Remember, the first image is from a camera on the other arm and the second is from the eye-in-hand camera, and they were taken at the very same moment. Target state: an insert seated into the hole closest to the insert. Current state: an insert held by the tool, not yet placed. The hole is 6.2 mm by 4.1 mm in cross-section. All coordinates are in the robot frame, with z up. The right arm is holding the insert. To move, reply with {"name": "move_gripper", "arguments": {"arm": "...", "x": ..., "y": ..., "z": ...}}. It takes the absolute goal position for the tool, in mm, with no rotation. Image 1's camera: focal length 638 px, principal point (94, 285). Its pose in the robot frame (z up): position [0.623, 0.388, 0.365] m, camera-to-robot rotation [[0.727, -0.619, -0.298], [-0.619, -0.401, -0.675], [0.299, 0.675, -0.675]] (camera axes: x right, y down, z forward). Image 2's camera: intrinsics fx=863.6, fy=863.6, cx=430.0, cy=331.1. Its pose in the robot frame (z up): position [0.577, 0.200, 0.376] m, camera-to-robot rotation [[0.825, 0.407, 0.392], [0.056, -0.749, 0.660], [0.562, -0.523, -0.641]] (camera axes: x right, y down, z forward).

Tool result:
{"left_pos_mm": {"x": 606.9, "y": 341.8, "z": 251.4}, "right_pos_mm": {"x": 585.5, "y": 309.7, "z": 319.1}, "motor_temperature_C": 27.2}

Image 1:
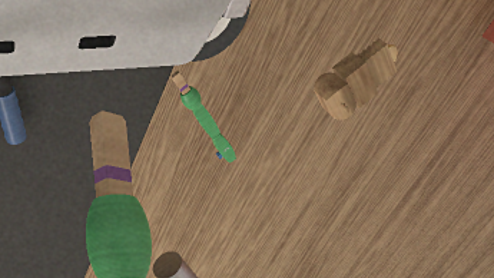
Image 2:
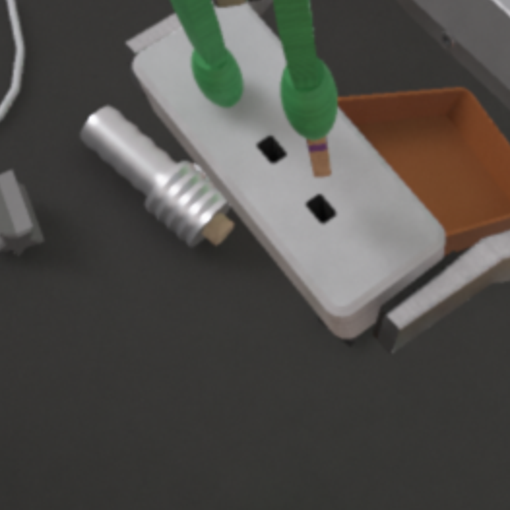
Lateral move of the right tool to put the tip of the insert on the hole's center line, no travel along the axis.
{"name": "move_gripper", "arguments": {"arm": "right", "x": 584.9, "y": 307.9, "z": 317.8}}
